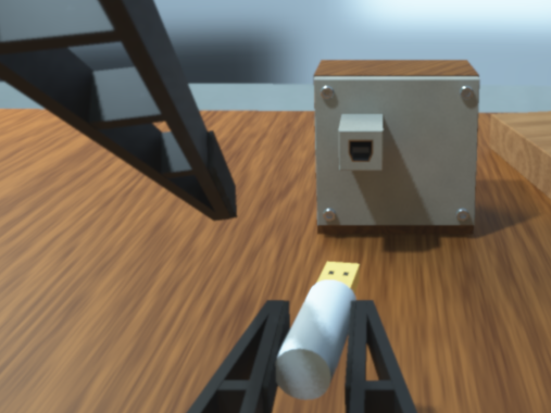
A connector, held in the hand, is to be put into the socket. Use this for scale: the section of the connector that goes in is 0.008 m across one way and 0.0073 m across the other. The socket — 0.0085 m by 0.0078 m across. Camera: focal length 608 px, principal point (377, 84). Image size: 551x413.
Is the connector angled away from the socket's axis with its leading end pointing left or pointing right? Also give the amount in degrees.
right, 9°
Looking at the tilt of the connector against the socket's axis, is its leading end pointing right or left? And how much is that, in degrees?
right, 9°
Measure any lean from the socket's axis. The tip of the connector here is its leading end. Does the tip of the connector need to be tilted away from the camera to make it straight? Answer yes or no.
no
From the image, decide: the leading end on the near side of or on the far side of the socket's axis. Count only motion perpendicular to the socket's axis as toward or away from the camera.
far side
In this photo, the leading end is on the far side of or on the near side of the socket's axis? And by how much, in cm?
far side, 0.39 cm
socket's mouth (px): (360, 150)
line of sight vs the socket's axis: 19°
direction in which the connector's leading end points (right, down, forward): [0.15, -0.17, 0.97]
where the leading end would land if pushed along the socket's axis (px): (355, 160)
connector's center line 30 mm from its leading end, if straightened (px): (335, 355)
